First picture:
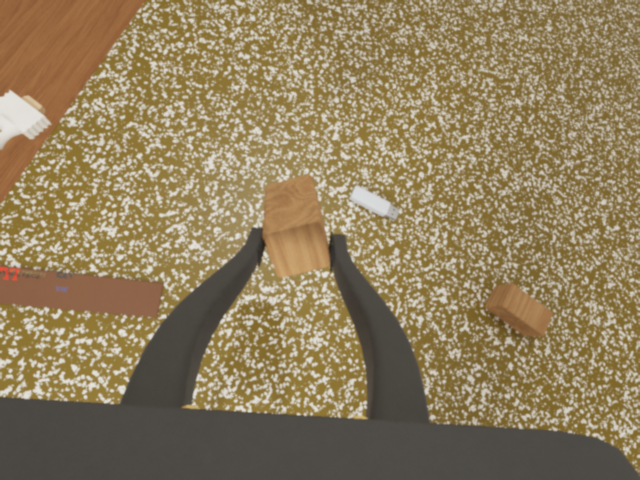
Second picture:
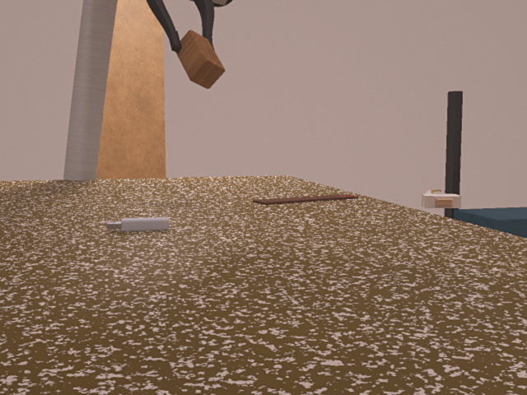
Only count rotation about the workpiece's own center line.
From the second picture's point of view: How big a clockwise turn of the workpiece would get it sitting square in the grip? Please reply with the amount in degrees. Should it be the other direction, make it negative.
-18
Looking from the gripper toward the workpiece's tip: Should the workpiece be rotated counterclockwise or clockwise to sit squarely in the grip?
Clockwise
